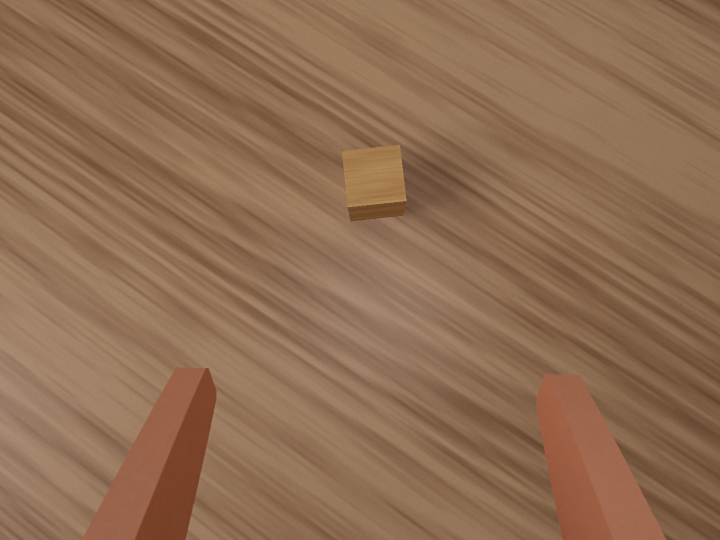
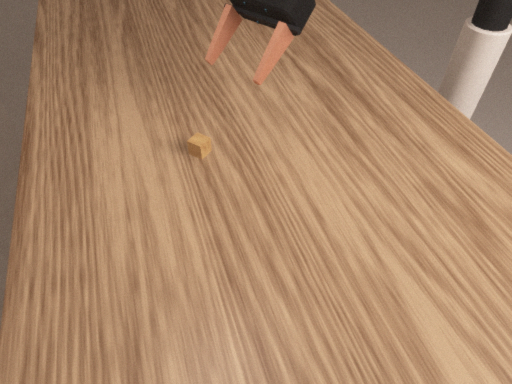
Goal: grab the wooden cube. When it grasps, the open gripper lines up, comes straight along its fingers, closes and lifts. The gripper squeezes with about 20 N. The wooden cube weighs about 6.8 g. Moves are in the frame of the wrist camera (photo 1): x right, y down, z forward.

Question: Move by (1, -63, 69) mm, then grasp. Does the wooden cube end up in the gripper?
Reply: No
